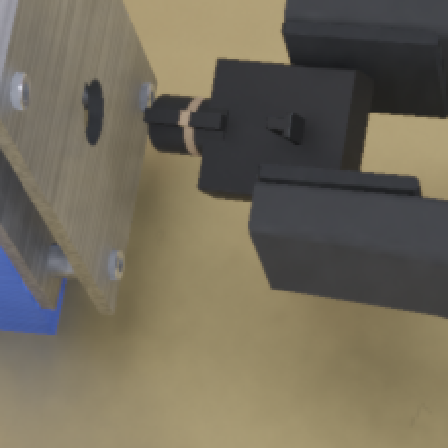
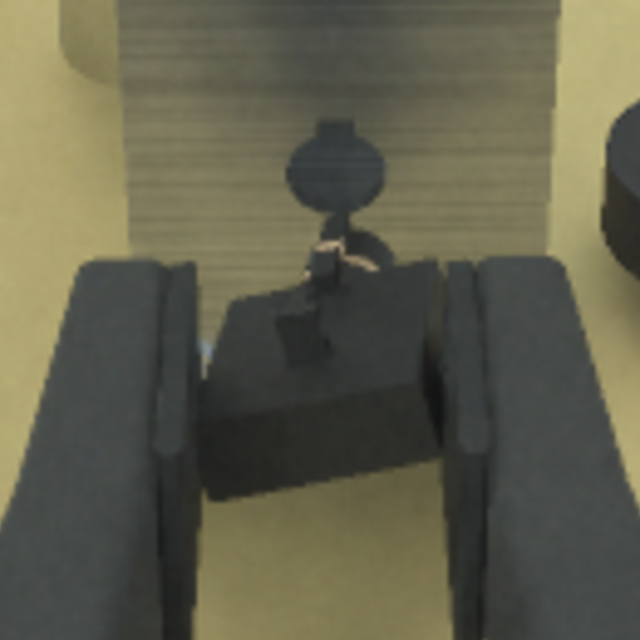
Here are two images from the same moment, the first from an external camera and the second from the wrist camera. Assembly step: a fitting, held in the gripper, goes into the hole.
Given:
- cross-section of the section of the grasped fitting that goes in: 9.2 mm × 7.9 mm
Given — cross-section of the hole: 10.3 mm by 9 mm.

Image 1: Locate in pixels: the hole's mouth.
[94, 112]

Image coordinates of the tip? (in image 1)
[160, 122]

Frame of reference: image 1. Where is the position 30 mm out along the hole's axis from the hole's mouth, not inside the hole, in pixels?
[312, 130]

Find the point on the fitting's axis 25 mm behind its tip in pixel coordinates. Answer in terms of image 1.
[327, 139]

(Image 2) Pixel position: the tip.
[353, 268]

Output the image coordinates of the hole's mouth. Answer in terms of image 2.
[336, 174]

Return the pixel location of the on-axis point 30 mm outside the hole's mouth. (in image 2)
[340, 403]

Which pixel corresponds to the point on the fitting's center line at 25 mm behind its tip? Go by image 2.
[318, 415]

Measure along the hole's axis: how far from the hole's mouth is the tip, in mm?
8.1 mm

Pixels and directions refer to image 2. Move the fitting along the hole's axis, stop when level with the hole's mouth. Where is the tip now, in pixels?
[351, 211]

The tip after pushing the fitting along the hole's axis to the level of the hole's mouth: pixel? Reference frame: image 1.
[102, 118]

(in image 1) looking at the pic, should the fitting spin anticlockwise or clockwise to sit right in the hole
clockwise

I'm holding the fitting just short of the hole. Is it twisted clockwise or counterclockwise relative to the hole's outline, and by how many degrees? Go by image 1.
Counterclockwise, 16 degrees.

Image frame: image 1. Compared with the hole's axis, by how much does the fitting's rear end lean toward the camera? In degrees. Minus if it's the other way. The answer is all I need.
14

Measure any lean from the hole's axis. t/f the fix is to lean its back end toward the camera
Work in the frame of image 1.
false

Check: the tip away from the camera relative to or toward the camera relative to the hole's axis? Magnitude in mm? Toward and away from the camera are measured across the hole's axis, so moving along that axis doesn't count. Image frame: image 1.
away, 4.2 mm

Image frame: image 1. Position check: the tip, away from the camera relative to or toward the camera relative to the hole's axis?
away

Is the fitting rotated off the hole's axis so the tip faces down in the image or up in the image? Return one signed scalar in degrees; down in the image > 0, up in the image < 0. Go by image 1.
-1

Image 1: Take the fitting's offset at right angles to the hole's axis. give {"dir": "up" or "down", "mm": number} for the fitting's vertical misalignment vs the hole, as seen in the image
{"dir": "down", "mm": 0.7}

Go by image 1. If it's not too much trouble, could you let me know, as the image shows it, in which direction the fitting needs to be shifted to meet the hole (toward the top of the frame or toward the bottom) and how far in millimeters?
Toward the top of the frame, 0.7 mm
